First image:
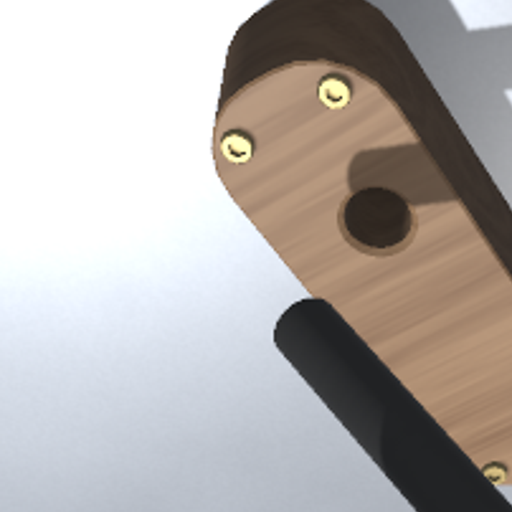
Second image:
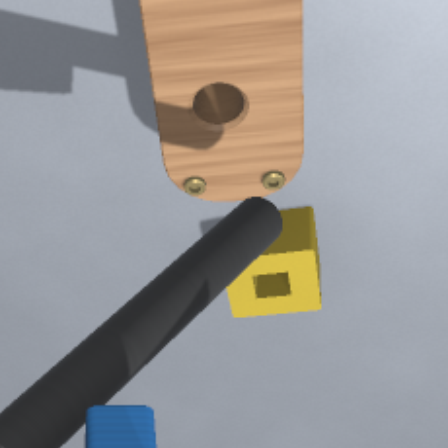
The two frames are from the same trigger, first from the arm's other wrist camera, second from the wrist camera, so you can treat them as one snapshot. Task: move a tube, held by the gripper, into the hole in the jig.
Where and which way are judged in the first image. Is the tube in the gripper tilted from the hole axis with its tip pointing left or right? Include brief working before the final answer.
Tip at (305, 327)
30 mm back along its center line: (439, 480)
If it were straight, that would be at (291, 495)
The difference has a component of 147.5 px right
At about 9.29 px/mm, that's 147.5 / 9.29 = 15.9 mm
Its back end leans asin(15.9 / 30) = 32° that way, so its tip points left
Final answer: Left
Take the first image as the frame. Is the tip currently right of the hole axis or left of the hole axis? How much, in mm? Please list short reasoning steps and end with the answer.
Tip at (305, 327), hole at (377, 221)
Gap along the axis ≈ 23.8 mm
Pushed straight in, it lands at (313, 219)
Its miss has a component of 64.2 px left
Scale that way ≈ 7.73 px/mm
Offset = 64.2 / 7.73 = 8.3 mm
Final answer: Left, 8.3 mm
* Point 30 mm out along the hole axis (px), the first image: (374, 360)
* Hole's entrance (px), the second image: (218, 107)
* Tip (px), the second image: (259, 220)
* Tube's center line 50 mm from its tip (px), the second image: (95, 370)
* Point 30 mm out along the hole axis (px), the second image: (212, 232)
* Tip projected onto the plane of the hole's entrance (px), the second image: (260, 123)
